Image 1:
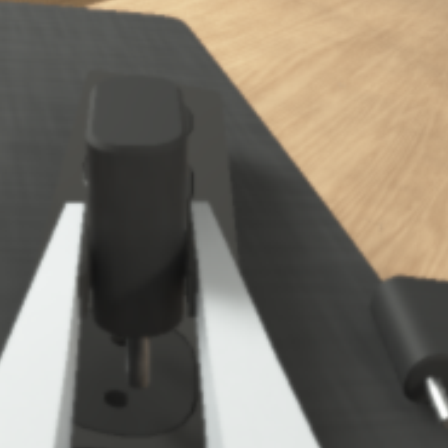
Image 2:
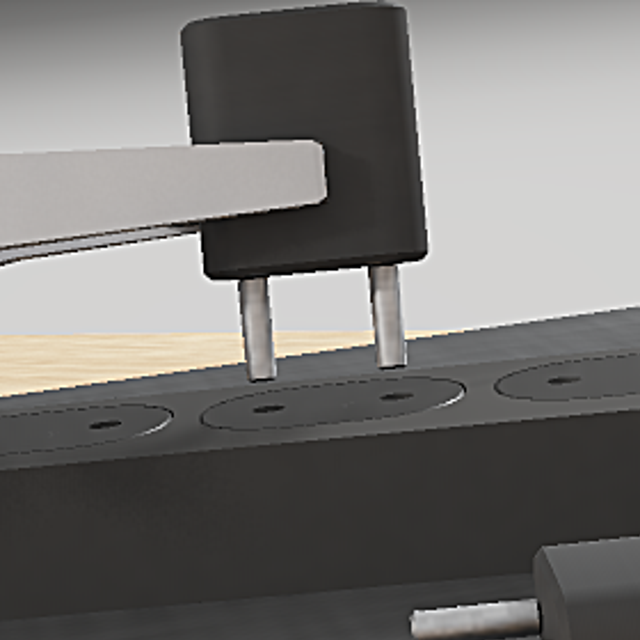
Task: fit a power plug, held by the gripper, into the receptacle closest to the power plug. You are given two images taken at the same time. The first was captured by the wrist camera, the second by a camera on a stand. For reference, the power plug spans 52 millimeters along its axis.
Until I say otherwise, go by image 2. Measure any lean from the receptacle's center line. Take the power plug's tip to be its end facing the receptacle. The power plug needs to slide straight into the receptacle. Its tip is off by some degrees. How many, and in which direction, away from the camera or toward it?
10 degrees, toward the camera.
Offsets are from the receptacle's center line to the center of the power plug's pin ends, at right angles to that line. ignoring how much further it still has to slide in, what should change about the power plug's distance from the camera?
make it farther
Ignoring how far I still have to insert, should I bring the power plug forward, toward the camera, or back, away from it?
I should bring it back.
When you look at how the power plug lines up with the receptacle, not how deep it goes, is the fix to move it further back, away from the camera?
Yes
